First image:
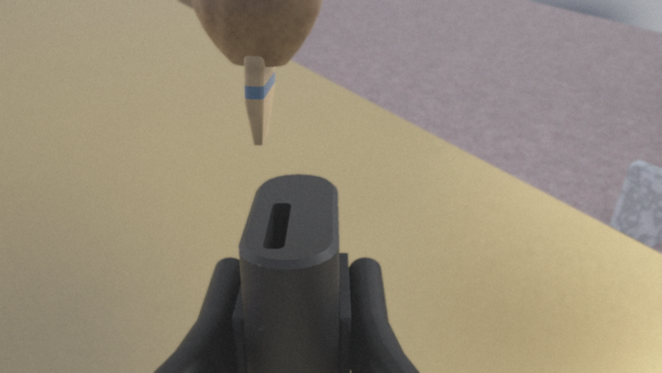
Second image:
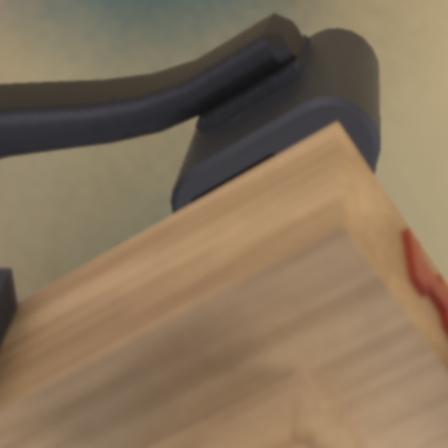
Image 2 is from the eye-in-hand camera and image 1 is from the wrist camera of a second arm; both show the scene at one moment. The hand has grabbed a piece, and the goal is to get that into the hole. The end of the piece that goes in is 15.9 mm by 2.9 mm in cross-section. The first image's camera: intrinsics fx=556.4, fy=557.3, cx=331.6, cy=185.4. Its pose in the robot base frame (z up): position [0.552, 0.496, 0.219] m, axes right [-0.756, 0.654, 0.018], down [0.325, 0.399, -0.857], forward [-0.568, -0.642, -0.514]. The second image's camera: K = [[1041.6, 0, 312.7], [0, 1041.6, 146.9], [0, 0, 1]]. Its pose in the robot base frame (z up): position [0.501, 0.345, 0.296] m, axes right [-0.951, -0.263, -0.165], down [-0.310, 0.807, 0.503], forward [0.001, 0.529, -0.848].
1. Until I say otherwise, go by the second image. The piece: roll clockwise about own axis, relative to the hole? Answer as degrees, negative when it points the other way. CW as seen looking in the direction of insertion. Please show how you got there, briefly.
Across its tip, its midline runs from (245, 185) to (292, 159)
Matched to the hole, that would run from (245, 186) to (292, 158)
So it's rolled about 1° clockwise
Answer: 1
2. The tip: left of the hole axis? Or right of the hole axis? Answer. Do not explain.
Right
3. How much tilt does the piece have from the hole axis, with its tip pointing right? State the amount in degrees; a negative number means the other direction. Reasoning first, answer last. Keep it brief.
Tip at (268, 172)
50 mm back along its center line: (248, 415)
If it were straight, that would be at (221, 408)
The difference has a component of 28.4 px right
At about 10.6 px/mm, that's 28.4 / 10.6 = 2.7 mm
Its back end leans asin(2.7 / 50) = 3° that way, so its tip points left
Answer: -3
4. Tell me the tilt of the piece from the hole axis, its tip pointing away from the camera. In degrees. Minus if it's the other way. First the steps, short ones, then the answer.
Tip at (268, 172)
50 mm back along its center line: (248, 415)
If it were straight, that would be at (221, 408)
The difference has a component of 1.0 px farther from the camera
At about 8.42 px/mm, that's 1.0 / 8.42 = 0.1 mm
Its back end leans asin(0.1 / 50) = 0° that way
Answer: 0
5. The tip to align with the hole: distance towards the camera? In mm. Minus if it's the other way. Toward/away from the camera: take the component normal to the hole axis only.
-8.9
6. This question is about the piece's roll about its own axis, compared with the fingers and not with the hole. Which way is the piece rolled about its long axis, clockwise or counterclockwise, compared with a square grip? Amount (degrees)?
Counterclockwise, 32°
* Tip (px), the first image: (261, 138)
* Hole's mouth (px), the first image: (278, 224)
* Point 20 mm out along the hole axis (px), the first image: (273, 99)
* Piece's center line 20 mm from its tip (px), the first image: (260, 12)
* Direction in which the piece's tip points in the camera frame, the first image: [-0.04, 0.94, 0.35]
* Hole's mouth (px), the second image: (236, 184)
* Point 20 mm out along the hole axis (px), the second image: (219, 253)
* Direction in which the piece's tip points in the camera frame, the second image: [0.00, -0.44, 0.90]
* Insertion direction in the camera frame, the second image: [0.05, -0.42, 0.90]
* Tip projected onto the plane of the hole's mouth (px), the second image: (275, 138)
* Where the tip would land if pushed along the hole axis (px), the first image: (264, 200)
